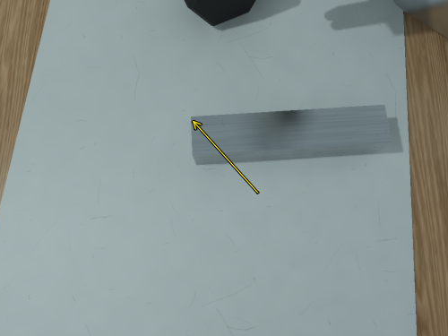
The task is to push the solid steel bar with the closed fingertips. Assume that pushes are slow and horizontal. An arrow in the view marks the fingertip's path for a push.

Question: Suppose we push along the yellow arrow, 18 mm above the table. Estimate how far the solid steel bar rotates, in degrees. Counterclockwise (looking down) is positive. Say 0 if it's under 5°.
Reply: -22
